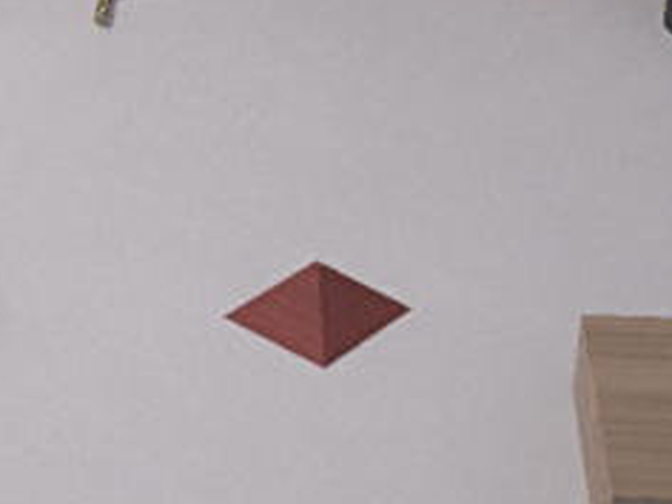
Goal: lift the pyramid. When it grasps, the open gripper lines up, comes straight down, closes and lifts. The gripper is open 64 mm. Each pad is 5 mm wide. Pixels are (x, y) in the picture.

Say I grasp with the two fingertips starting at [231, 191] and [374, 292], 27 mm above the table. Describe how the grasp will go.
The fingers miss it, and close on air.
